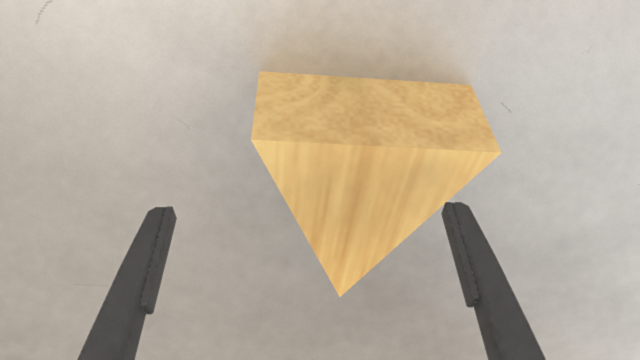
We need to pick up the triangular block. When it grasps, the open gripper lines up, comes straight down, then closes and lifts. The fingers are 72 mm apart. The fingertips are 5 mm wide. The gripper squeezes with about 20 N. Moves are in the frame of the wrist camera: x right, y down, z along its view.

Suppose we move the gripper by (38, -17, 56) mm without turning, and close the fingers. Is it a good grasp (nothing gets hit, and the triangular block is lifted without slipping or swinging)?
No

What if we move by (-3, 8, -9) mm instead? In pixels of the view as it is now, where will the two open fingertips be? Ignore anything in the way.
(149, 247) and (439, 242)
